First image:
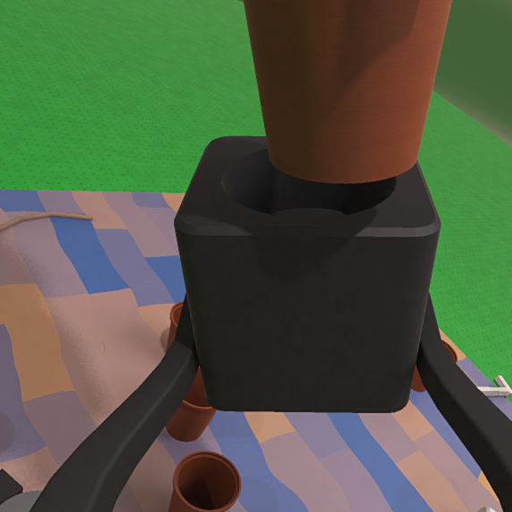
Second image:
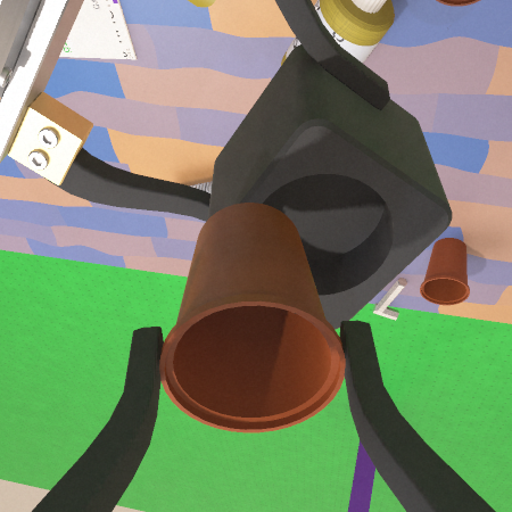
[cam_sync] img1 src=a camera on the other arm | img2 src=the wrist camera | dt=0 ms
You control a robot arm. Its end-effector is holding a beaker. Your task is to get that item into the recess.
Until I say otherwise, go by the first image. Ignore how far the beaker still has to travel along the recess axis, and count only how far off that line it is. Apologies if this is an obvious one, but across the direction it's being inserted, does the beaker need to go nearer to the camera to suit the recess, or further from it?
further
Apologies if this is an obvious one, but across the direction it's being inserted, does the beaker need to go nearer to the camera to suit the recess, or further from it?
further
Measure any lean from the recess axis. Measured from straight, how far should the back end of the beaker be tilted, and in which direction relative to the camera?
2°, toward the camera
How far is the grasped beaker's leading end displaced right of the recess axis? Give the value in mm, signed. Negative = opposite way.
6.2
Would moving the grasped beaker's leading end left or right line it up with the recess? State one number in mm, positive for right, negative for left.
-6.2
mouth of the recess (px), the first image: (309, 176)
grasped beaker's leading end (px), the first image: (342, 153)
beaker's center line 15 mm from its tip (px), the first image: (345, 54)
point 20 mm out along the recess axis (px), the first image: (309, 73)
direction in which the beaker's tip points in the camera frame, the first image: [0.02, 0.79, 0.61]
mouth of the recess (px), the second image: (320, 239)
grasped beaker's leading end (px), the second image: (248, 248)
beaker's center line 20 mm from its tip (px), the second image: (250, 302)
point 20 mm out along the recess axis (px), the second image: (325, 288)
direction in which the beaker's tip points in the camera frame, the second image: [0.01, -0.70, 0.71]
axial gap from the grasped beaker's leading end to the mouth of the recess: 11.9 mm
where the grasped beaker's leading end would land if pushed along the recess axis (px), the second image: (249, 220)
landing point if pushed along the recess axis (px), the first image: (340, 218)
